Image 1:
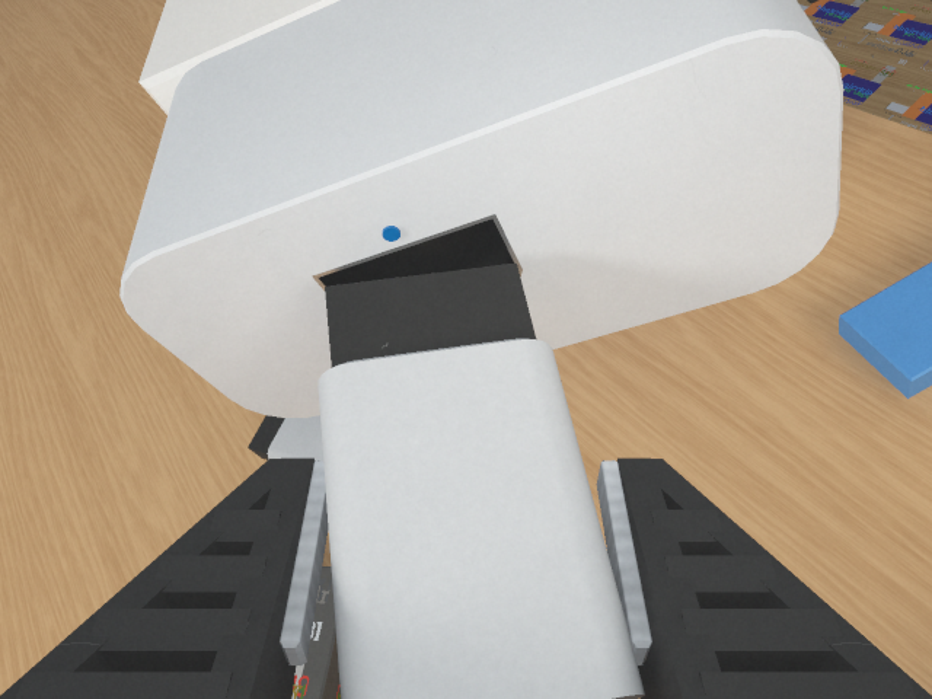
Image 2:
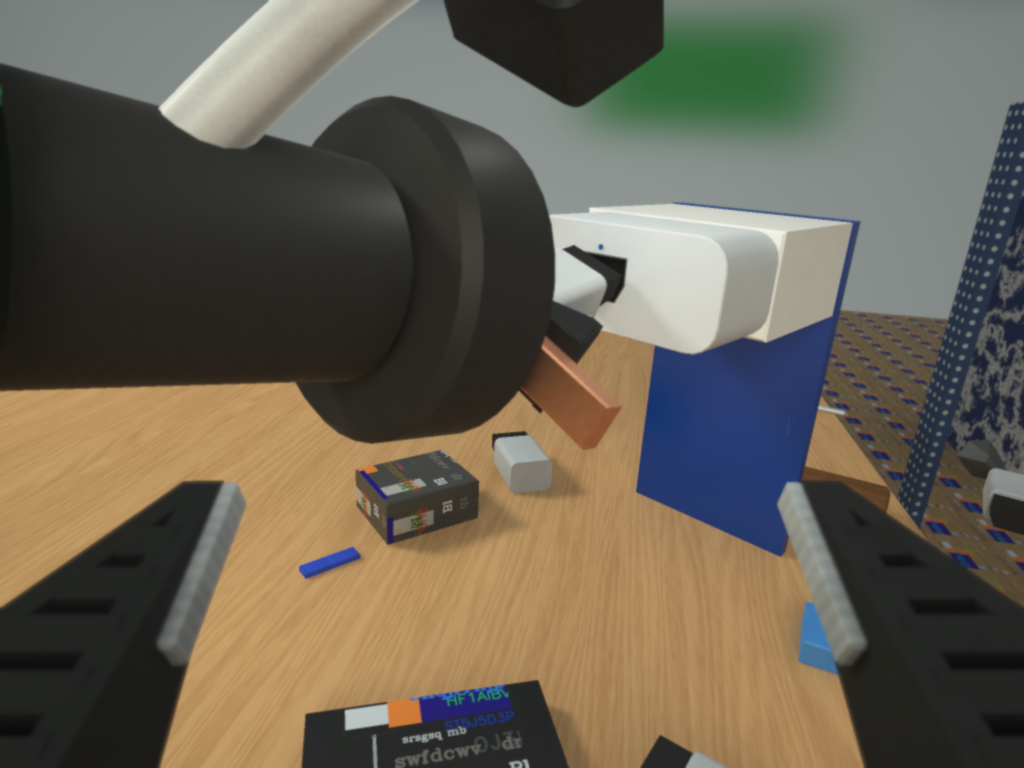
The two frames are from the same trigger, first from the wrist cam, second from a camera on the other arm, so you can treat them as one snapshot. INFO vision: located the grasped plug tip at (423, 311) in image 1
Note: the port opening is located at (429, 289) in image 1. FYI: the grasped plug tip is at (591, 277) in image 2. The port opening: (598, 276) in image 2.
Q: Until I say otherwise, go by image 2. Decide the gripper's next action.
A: Swing the grasped plug's rear end 8° toward the top of the picture, pivoting on its tip. Roll it 22° anticlockwise, as seen from its rear end. Shift the grasped plug 1 mm toward the viewer. Then guide it straight in.
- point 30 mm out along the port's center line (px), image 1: (442, 524)
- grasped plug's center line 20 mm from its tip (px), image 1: (450, 467)
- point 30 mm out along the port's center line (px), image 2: (541, 286)
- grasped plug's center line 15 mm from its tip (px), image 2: (565, 288)
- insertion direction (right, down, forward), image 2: [0.69, -0.21, 0.69]
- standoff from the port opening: 3 mm
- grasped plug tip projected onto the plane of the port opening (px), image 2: (596, 277)
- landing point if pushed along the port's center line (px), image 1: (422, 292)
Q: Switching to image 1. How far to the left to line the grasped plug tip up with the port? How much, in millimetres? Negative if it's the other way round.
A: -1
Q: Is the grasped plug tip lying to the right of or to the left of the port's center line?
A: left
